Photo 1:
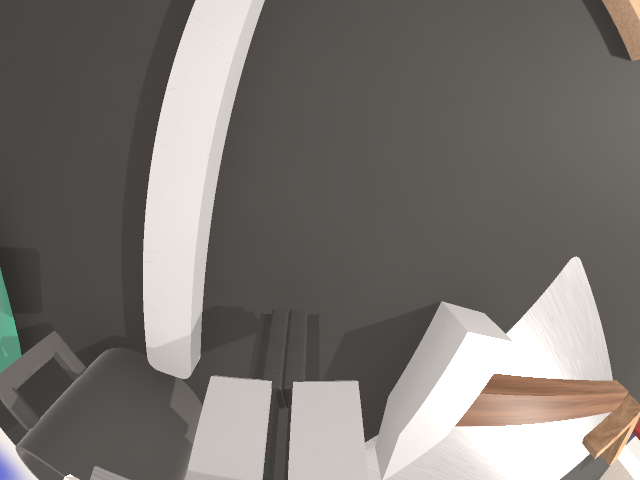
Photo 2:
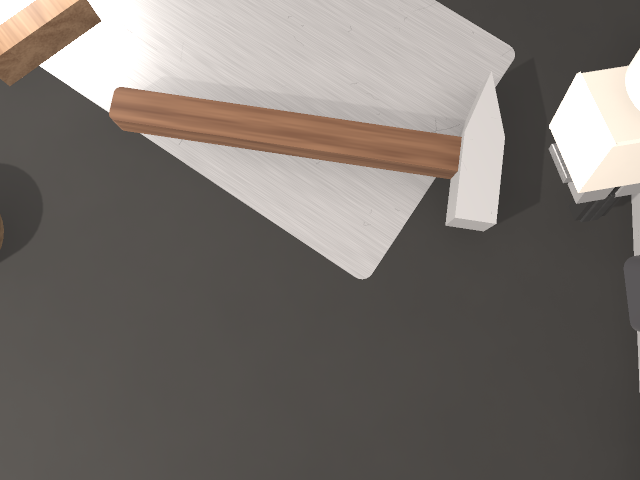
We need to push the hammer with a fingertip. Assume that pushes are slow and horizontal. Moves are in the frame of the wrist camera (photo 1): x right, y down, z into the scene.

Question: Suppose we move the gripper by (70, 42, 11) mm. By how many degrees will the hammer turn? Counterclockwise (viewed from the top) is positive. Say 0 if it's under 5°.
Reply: 0
